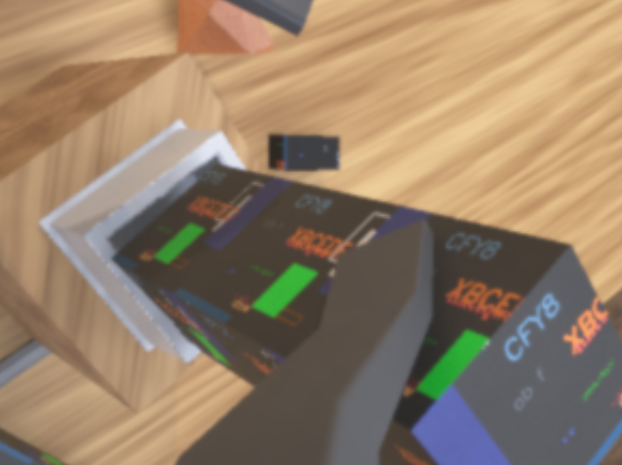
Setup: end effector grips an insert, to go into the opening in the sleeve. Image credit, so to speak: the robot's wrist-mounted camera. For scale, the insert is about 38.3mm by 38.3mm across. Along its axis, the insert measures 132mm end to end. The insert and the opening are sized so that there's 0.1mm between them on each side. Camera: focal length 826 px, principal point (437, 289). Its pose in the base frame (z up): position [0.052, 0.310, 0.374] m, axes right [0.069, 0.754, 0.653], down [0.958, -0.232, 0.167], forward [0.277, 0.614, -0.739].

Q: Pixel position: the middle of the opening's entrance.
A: (204, 248)
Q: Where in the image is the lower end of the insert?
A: (209, 259)
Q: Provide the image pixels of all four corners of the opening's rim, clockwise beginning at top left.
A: (110, 238), (217, 155), (285, 257), (191, 340)
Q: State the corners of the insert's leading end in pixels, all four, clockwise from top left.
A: (110, 258), (216, 163), (294, 260), (201, 352)
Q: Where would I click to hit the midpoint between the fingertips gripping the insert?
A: (437, 328)
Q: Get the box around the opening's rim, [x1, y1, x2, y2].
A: [110, 155, 285, 340]
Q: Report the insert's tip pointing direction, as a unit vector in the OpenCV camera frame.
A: [-0.62, -0.21, 0.76]
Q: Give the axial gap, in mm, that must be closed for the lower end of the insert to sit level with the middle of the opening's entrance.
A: 7.9 mm
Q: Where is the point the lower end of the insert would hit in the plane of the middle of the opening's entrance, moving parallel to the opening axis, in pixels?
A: (197, 255)
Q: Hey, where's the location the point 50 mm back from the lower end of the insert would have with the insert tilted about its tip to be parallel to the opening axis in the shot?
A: (304, 289)
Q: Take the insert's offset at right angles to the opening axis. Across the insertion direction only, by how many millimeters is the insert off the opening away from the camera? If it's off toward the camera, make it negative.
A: -1.6 mm
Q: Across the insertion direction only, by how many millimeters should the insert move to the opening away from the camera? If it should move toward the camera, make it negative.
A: +1.6 mm
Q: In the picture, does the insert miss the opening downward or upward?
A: It misses downward in the picture.
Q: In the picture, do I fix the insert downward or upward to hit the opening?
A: Fix it upward in the picture.
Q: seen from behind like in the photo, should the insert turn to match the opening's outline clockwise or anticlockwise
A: clockwise
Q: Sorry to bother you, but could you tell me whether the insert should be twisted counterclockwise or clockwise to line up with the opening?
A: Clockwise
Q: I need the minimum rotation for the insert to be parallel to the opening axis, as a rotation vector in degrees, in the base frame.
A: [-3, -2, 0]
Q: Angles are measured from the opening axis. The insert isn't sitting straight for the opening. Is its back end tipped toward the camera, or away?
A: Toward
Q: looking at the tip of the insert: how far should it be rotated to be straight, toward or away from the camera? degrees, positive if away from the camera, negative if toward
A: -2°
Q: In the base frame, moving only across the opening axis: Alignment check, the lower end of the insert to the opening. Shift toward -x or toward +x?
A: -x
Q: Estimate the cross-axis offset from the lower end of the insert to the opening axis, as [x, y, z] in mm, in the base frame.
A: [-1.6, 2.6, 0.0]
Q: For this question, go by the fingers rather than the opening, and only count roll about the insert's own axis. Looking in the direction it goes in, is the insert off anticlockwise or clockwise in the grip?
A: anticlockwise
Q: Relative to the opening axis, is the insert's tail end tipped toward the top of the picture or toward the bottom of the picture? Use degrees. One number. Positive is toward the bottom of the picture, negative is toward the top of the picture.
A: 3
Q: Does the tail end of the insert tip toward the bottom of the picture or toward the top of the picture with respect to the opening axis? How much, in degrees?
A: Down, 3°
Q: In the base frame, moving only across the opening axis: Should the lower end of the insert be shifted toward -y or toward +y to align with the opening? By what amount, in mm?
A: +y, 2.6 mm
